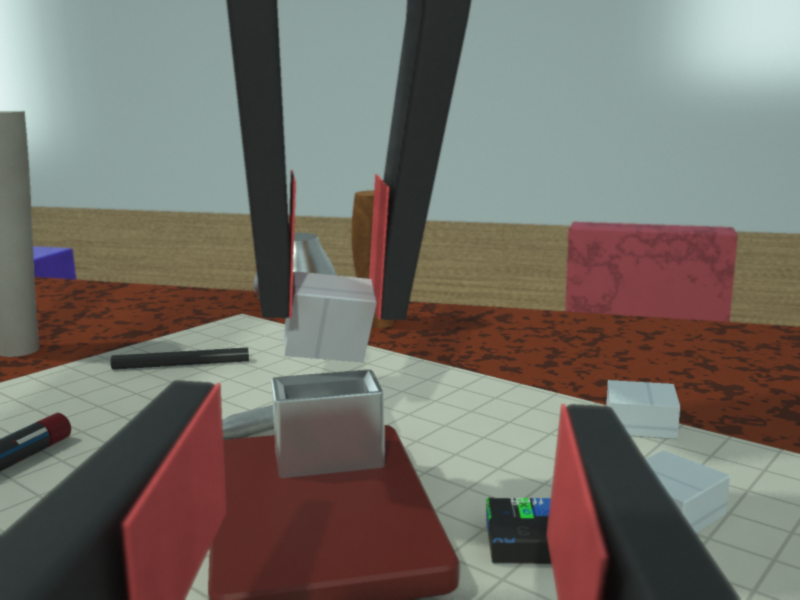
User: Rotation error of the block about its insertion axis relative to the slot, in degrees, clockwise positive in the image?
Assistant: +2

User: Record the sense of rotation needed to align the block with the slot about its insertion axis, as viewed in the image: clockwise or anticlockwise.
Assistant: anticlockwise

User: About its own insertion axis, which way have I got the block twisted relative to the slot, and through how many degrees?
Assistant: Clockwise, through 2 degrees.

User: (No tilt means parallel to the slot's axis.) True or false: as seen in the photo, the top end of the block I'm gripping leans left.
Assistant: False

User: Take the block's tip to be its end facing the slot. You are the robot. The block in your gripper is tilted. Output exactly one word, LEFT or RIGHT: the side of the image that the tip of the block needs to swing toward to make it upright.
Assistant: RIGHT

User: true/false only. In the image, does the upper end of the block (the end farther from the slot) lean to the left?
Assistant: false

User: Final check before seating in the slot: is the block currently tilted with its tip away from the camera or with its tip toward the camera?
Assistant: It is tilted with its tip 18° away from the camera.

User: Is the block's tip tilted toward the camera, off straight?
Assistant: No.

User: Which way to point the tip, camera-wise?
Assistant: Toward the camera.
